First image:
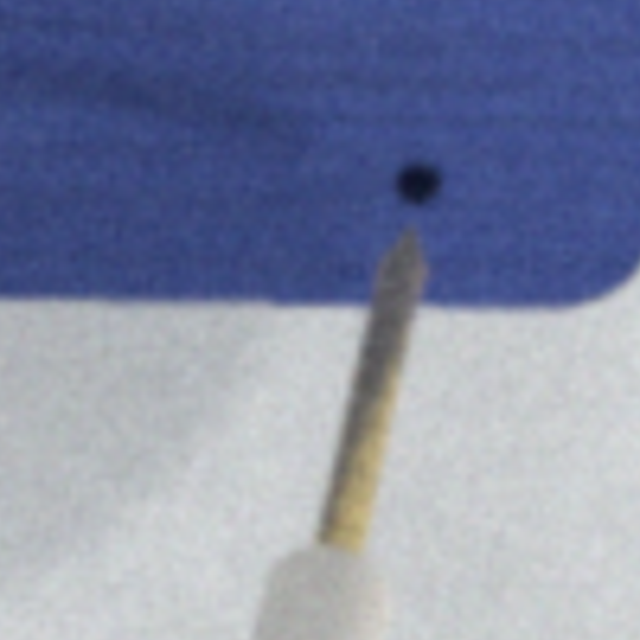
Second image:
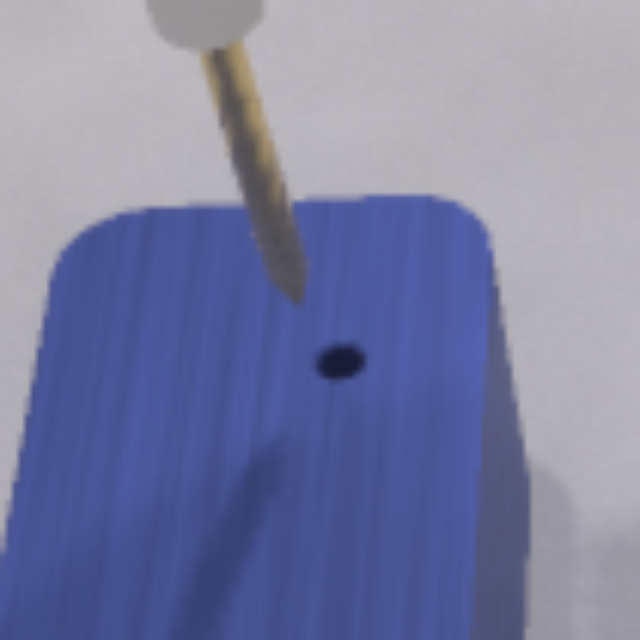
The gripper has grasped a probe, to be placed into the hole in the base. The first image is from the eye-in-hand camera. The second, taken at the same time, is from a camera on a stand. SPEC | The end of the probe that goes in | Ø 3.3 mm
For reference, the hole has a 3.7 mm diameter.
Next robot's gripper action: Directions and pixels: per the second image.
Swing the probe's tail end 2.3° right and 11.0° farther from the camera, pivoting on its tip. Shift the probe 2 mm right and 1 mm farther from the camera. Then push it straight in.
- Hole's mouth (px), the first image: (417, 186)
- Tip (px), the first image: (411, 226)
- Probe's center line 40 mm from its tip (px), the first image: (324, 614)
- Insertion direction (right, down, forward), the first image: [0.00, -0.75, 0.66]
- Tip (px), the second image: (298, 305)
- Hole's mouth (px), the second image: (340, 360)
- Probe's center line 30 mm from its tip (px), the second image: (229, 74)
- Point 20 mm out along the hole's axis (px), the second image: (301, 179)
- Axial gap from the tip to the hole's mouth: 8 mm
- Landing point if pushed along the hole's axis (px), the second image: (313, 372)
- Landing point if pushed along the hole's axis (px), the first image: (405, 163)
